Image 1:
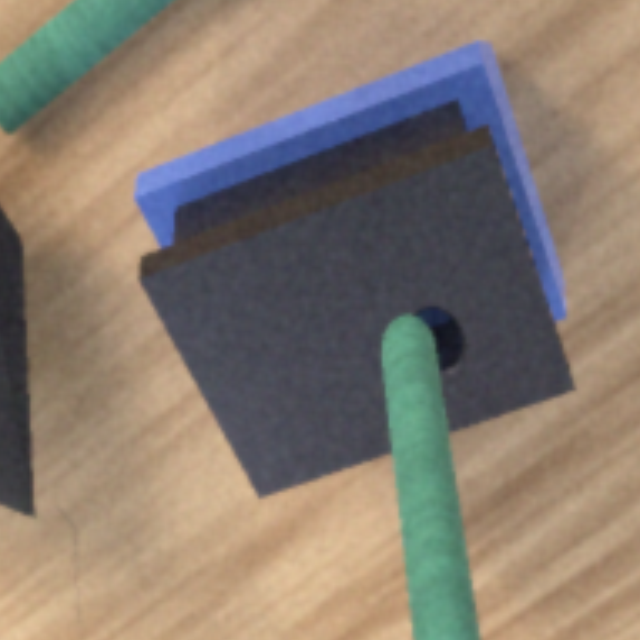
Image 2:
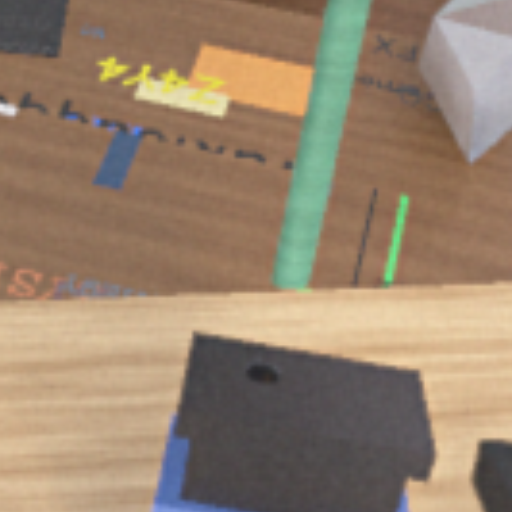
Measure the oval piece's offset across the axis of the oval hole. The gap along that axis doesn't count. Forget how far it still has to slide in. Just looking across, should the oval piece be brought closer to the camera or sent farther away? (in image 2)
farther away
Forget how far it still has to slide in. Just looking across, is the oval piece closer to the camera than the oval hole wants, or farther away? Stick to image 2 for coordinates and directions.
closer
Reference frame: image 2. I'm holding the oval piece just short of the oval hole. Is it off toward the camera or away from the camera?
It's off toward the camera.
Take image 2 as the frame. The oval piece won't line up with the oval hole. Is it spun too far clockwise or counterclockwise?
It's spun 19° too far clockwise.
